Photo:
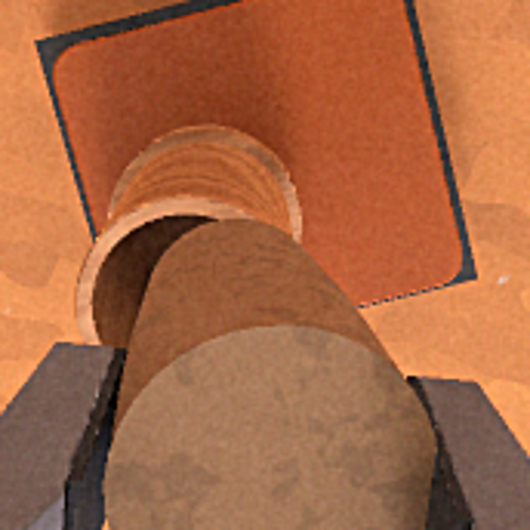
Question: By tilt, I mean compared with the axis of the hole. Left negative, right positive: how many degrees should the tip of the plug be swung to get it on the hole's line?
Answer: 6°
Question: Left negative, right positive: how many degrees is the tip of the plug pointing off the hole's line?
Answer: -6°
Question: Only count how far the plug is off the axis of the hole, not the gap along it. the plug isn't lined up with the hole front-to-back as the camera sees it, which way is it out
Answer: forward, toward the camera
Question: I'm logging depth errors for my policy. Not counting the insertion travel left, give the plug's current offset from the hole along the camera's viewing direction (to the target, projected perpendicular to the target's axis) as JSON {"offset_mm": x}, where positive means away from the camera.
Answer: {"offset_mm": -6.2}
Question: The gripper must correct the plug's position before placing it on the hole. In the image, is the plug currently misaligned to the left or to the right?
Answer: To the right
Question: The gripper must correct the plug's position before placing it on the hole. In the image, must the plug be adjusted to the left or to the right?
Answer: To the left
